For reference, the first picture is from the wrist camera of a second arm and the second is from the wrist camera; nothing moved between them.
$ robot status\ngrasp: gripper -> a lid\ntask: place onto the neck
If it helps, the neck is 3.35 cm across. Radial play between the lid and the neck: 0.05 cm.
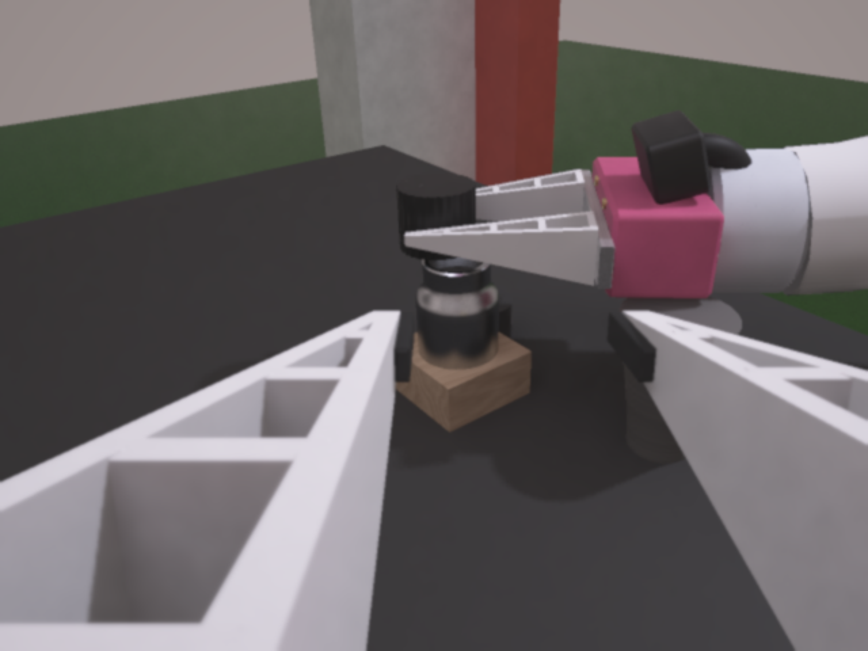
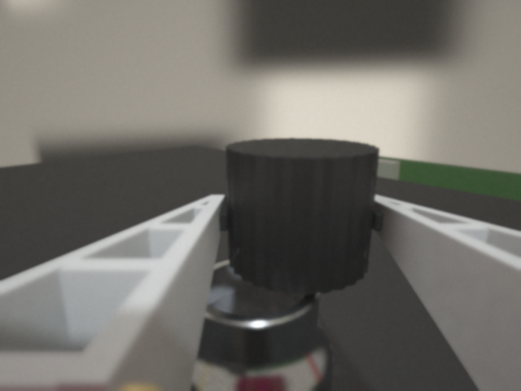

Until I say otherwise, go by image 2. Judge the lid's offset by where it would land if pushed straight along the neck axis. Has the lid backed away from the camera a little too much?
Yes
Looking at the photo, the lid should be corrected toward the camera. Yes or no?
Yes
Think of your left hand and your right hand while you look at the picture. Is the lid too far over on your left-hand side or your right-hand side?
It's too far over on the right-hand side.
